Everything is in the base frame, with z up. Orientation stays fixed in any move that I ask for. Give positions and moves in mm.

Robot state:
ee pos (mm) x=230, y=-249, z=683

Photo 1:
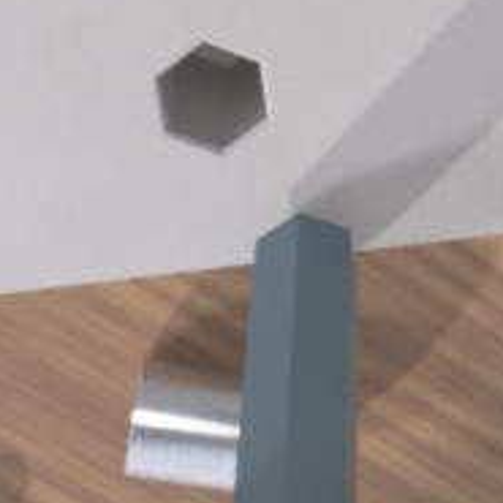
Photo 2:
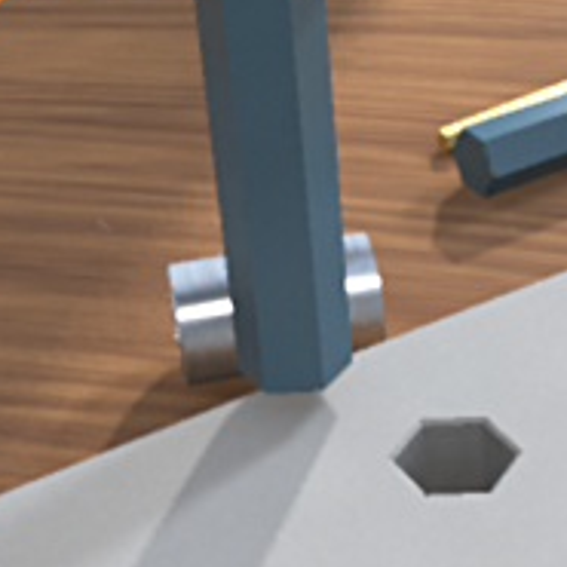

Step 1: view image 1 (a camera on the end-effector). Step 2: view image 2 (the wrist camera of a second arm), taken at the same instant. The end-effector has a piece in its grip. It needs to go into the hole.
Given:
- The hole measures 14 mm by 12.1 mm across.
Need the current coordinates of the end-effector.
x=230, y=-249, z=683
